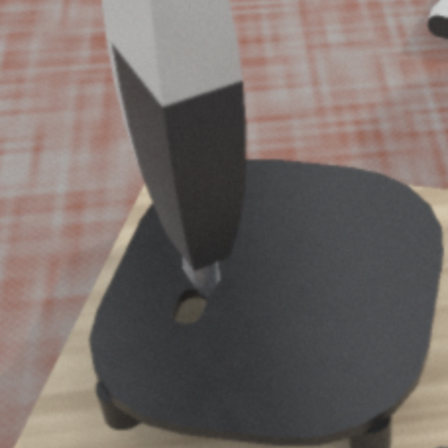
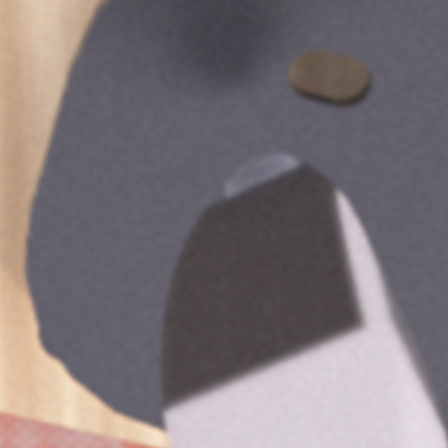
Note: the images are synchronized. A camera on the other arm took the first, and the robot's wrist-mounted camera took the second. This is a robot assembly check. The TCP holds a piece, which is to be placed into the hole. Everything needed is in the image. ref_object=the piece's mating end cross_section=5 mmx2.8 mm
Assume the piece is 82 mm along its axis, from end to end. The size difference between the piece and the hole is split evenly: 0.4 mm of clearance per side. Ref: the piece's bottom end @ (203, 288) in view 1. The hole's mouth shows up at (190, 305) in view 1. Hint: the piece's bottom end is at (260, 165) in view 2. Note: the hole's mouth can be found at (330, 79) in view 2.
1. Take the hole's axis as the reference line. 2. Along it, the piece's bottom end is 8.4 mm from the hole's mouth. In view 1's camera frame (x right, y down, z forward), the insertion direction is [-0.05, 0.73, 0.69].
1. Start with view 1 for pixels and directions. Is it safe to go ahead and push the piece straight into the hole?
Not yet. Turn the piece 42° clockwise, as seen from its tail end. Move the piece 1.8 mm to the left and 5.6 mm further from the camera. Then slide it straight in.
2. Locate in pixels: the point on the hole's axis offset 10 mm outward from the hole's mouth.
(179, 247)
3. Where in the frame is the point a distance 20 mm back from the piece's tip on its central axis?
(185, 153)
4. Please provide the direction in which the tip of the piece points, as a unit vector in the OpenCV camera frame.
[-0.08, 0.71, 0.70]
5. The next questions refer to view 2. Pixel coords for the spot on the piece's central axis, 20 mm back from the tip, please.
(286, 315)
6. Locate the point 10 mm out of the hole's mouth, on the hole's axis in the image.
(349, 135)
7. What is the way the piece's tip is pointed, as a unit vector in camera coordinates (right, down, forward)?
[0.01, -0.57, 0.82]
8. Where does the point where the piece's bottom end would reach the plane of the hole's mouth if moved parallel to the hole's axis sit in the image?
(249, 116)
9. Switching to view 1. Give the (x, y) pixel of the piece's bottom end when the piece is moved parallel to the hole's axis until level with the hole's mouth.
(212, 337)
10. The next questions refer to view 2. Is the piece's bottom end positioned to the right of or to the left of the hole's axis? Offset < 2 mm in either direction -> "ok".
left
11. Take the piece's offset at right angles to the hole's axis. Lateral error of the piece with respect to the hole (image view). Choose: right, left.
Left
